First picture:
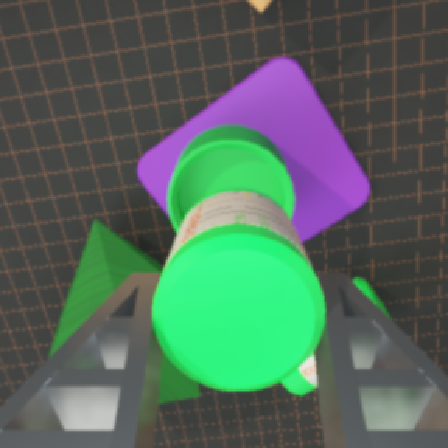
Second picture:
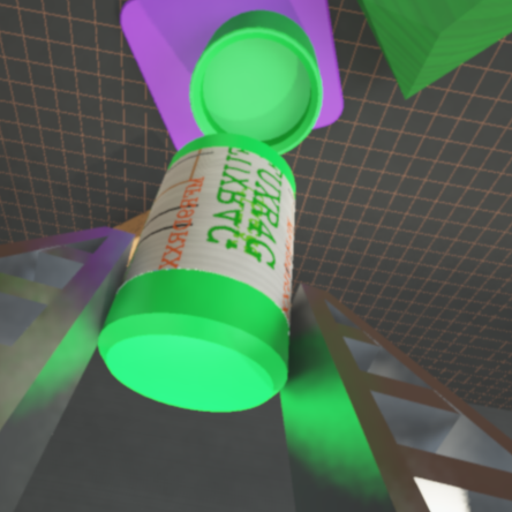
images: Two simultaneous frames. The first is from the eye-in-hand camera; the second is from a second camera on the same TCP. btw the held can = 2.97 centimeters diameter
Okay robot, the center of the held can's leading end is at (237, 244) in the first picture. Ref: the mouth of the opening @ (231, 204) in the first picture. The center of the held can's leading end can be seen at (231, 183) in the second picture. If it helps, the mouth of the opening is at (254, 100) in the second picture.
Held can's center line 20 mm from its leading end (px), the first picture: (237, 270)
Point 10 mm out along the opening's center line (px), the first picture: (230, 214)
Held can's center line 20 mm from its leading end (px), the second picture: (217, 246)
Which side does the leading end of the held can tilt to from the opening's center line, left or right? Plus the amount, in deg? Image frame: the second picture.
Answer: 1.2° right
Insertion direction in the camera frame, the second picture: [0.10, -0.64, 0.77]
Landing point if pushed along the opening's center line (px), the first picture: (236, 192)
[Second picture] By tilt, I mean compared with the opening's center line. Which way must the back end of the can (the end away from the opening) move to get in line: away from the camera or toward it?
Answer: Toward it
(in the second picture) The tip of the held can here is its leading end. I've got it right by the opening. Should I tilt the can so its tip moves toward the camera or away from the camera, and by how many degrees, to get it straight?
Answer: Tip away from the camera, 6.6°
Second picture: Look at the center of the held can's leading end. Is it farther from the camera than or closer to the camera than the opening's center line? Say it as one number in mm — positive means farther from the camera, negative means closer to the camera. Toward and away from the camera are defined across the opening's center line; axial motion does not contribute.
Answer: 3.5
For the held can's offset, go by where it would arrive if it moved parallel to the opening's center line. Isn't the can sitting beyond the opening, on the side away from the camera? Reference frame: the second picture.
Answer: Yes
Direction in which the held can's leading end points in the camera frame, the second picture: [0.14, -0.71, 0.69]
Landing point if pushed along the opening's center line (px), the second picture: (245, 109)
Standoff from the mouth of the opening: 43.6 mm
